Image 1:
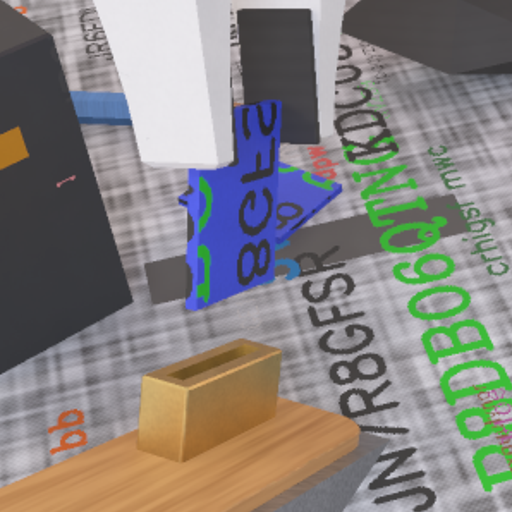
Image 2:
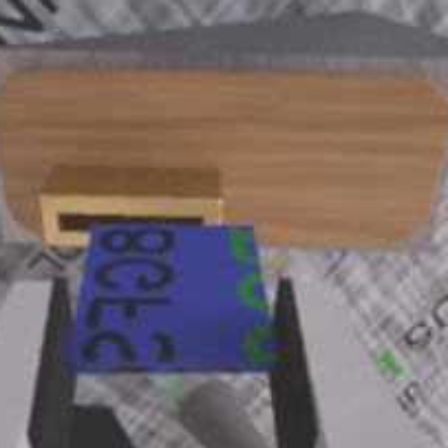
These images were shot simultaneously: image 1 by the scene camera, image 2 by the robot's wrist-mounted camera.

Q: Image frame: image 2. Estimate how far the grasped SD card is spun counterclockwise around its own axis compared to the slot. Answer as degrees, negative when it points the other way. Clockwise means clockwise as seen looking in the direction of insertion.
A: 0

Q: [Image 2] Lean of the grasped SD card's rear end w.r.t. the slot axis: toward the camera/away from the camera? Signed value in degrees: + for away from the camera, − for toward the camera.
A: 1

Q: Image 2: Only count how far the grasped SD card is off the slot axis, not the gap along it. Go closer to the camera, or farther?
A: Farther.

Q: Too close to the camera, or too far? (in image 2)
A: Too close.

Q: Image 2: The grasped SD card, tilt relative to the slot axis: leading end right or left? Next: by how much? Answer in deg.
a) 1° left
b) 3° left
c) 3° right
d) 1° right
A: b

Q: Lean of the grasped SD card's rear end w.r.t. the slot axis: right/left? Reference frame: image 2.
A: right
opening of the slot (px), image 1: (215, 361)
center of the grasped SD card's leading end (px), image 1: (231, 293)
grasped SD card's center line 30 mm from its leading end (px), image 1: (237, 119)
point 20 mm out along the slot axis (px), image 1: (225, 255)
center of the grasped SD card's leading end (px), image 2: (172, 230)
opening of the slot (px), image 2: (130, 224)
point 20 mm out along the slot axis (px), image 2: (117, 283)
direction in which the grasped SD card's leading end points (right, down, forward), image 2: [-0.01, -0.65, 0.76]
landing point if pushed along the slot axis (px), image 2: (177, 187)
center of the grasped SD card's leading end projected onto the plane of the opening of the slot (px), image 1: (223, 381)
